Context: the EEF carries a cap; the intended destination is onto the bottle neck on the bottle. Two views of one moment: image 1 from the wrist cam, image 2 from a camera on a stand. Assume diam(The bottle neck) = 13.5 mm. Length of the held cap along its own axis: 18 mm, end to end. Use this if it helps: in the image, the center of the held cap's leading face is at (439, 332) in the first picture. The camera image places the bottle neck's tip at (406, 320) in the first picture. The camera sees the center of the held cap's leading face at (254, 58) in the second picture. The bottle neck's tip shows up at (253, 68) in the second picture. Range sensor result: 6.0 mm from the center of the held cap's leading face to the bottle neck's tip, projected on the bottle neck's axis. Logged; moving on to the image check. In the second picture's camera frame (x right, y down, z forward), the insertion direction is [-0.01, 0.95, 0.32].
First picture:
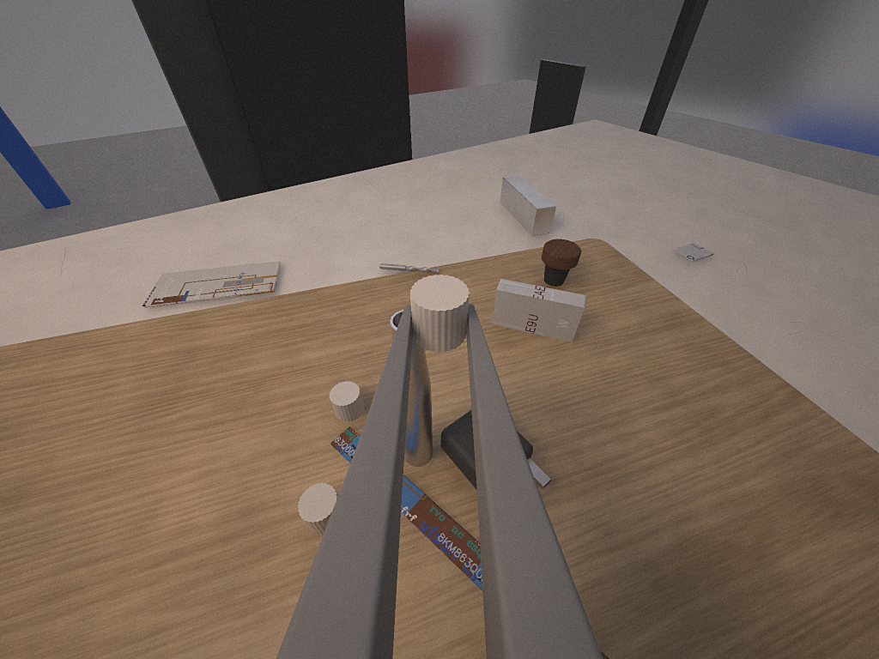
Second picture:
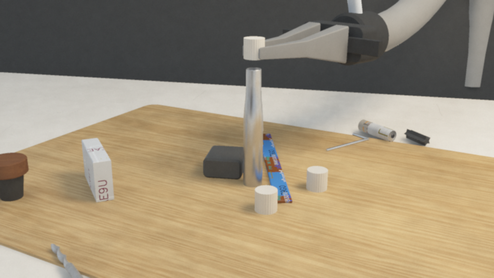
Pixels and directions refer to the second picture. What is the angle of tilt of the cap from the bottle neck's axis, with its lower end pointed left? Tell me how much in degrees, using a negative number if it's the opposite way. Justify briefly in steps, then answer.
Lower end at (254, 58)
10 mm back along its center line: (254, 47)
If it were straight, that would be at (254, 47)
The difference has a component of 0.0 px left
At about 1.11 px/mm, that's 0.0 / 1.11 = 0.0 mm
Its top leans asin(0.0 / 10) = 0° that way
Answer: 0
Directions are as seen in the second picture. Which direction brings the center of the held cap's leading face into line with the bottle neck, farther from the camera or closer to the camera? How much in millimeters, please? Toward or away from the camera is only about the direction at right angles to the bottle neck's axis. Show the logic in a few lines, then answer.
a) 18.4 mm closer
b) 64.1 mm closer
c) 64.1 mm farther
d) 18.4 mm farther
The second picture: lower end at (254, 58), bottle neck at (253, 68)
The first picture: lower end at (439, 332), bottle neck at (406, 320)
Let g be the gap along the axis, d the offset away from the second picture's camera, and s the offset to the right in the second picture
s ≈ 0.2 mm
In the second picture it looks 9.4 mm out along the axis: 0.98 g + 0.19 d = 9.4
In the first picture it looks -5.4 mm out along the axis: 0.74 g - 0.53 d - 0.42 s = -5.4
Solving: g = 6.0 mm, d = 18.4 mm
Answer: a
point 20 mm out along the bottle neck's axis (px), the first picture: (403, 278)
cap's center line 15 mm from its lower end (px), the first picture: (439, 299)
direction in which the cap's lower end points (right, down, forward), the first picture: [0.00, 0.72, 0.69]
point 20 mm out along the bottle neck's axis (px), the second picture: (254, 45)
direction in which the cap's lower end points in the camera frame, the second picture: [-0.01, 0.95, 0.32]
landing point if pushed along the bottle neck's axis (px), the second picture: (254, 64)
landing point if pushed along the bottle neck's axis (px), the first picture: (439, 344)
